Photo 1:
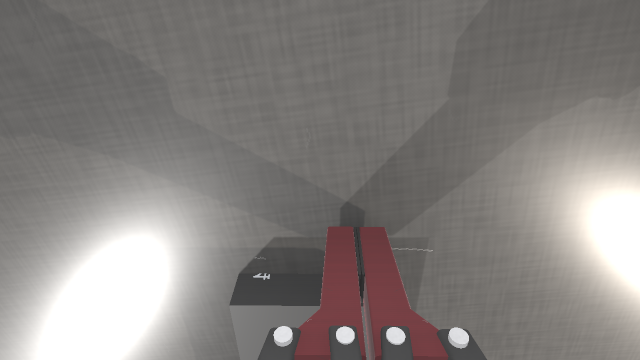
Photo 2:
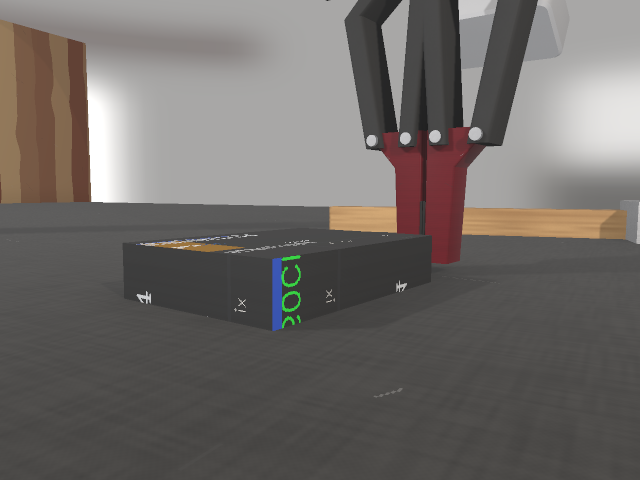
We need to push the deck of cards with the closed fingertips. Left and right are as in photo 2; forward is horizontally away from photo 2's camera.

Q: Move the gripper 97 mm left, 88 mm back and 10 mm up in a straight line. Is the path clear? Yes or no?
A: No
